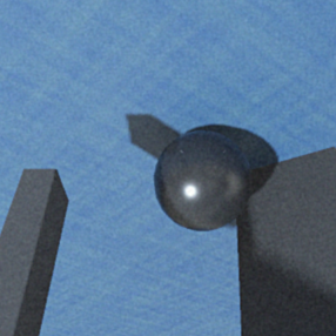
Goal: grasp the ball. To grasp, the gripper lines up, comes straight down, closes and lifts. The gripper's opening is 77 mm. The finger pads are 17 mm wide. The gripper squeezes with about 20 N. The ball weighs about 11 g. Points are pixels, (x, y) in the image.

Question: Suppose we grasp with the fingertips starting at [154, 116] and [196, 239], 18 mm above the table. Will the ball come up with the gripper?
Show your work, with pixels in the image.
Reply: Way in: clear.
The fingers overlap it by 15 mm from their tips.
Width at the pads: 32 mm
Once gripped, the pads press on it about 15° from head-on.
Weight: about 11 g
Center of mass: [202, 180], 8 mm horizontally from the middle of where it's gripped
The pads can hold that.
Answer: Yes.
